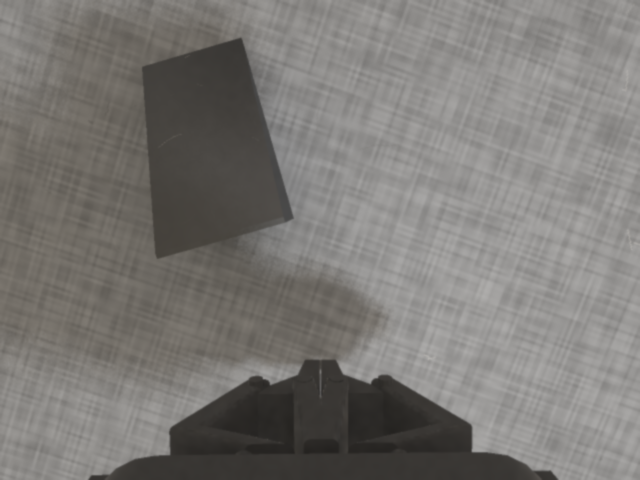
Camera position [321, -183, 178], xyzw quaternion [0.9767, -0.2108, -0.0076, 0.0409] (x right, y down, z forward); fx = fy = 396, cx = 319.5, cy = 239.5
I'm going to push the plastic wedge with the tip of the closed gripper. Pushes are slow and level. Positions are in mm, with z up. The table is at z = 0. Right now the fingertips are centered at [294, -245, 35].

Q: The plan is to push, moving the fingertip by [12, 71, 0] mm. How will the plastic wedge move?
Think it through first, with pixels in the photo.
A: The push goes from [320, 387] to [269, 200].
In the photo, it goes mostly up.
The center of mass is at [219, 167]. Projected to the push's height, it's at [206, 162].
The push's line passes right of the center of mass.
Pushing up, right of the center of mass, turns it counterclockwise.
Answer: It slides, and turns counterclockwise by about 10° (seen from above).

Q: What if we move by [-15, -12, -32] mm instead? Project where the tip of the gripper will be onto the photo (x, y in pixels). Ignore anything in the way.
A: [301, 392]

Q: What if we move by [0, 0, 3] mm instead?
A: [320, 391]
